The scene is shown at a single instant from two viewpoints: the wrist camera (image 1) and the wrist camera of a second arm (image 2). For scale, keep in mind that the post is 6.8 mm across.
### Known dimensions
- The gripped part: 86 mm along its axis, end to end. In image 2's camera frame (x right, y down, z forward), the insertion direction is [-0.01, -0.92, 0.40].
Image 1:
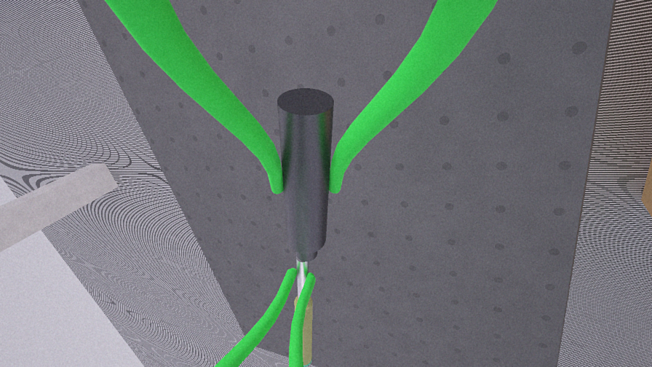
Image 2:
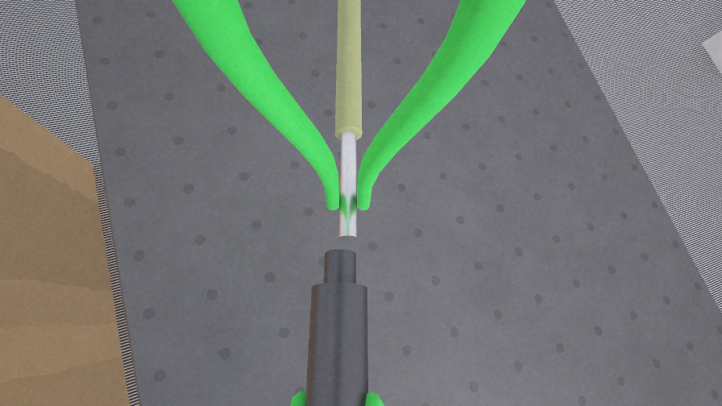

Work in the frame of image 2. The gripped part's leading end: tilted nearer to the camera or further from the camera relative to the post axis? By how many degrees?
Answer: 1° further

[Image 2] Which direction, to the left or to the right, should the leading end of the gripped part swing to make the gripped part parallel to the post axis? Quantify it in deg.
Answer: 0°
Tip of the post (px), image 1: (302, 257)
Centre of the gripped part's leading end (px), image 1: (306, 252)
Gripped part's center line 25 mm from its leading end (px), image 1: (306, 220)
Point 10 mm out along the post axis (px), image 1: (302, 245)
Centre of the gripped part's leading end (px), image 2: (340, 253)
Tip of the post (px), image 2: (347, 238)
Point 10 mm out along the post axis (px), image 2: (347, 264)
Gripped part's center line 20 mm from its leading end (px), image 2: (339, 311)
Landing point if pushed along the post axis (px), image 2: (340, 237)
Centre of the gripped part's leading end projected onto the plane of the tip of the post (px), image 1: (306, 259)

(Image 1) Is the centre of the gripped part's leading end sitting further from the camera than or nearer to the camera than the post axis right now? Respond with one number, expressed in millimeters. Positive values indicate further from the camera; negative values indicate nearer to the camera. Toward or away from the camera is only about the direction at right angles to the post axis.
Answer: -1.9

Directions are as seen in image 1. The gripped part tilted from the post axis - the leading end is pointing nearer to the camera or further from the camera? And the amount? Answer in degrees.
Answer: 1° further
